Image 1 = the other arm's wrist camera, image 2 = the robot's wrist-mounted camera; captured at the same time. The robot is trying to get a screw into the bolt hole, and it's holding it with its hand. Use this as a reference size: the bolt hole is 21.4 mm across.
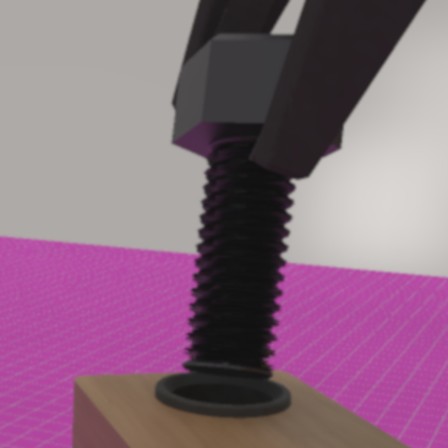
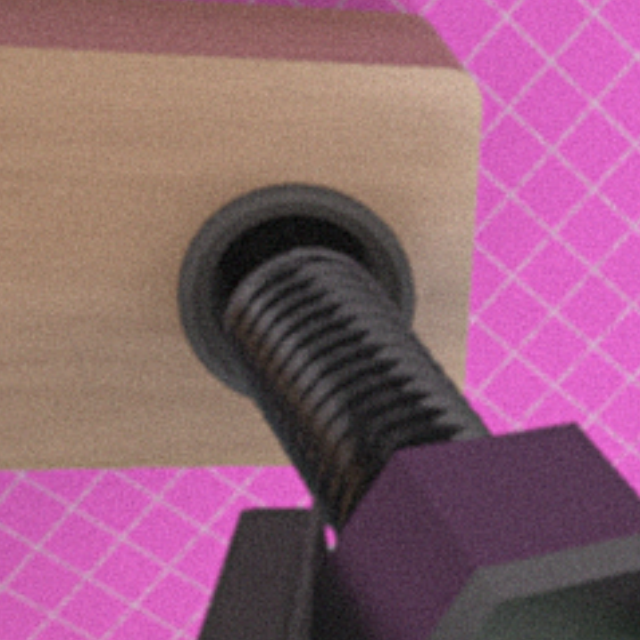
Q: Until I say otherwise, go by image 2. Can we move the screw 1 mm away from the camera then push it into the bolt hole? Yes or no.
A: No. That move goes the wrong way. Swing the screw's back end 14.8° left and 11.8° towards the camera, pivoting on its tip. Shift the screw 1 mm towards the camera. Then push it straight in.
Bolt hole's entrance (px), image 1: (222, 387)
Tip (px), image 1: (226, 373)
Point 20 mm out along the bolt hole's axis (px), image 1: (229, 295)
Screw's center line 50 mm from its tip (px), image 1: (254, 141)
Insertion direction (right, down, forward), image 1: [-0.02, 0.96, 0.29]
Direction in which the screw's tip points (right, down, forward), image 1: [-0.12, 0.99, -0.02]
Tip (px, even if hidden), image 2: (300, 317)
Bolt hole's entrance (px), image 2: (299, 303)
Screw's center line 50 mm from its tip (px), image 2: (474, 573)
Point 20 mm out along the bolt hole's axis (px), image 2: (308, 367)
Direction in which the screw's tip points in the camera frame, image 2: [-0.46, -0.58, 0.67]
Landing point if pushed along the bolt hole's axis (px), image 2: (299, 308)
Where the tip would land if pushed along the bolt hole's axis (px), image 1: (225, 387)
